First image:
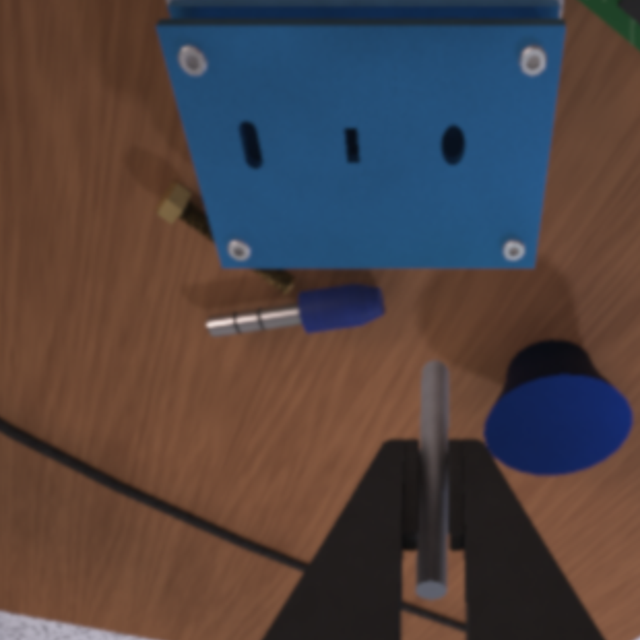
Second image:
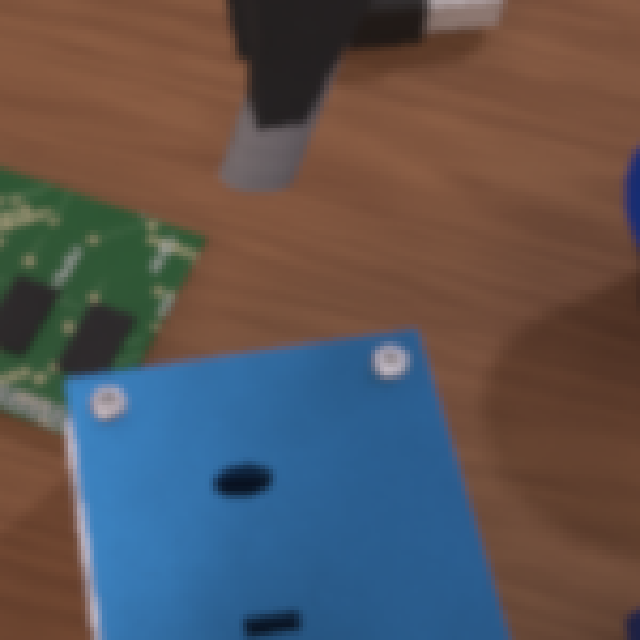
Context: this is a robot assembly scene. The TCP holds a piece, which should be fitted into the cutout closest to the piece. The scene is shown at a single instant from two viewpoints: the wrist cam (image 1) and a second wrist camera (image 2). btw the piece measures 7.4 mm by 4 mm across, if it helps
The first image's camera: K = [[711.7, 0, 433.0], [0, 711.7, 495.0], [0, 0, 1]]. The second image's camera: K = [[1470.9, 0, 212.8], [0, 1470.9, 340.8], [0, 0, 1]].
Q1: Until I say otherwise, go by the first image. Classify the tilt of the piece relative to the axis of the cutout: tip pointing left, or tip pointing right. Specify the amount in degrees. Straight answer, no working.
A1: right, 1 degree

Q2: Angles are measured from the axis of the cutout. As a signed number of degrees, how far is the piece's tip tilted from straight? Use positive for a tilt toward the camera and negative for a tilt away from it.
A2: +12°

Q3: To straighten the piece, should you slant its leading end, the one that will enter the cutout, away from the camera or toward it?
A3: away

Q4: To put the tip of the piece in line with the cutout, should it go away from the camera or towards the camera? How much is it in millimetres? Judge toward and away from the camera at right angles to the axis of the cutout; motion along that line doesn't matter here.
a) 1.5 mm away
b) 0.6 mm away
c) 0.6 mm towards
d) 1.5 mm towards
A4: b

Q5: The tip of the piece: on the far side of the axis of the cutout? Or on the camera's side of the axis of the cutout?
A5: camera's side
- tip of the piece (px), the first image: (435,375)
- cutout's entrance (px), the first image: (453,145)
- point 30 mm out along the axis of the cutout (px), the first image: (455,227)
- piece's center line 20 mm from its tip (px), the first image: (433,498)
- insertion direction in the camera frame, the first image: [0.00, -0.79, 0.61]
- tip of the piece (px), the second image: (257,176)
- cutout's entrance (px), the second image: (243,480)
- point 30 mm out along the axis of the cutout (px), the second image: (247,362)
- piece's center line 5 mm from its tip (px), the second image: (269,141)
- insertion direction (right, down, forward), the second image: [0.00, 0.55, 0.84]
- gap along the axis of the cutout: 69.2 mm
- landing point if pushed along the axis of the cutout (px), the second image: (244,506)
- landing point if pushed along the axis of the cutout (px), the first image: (434,143)
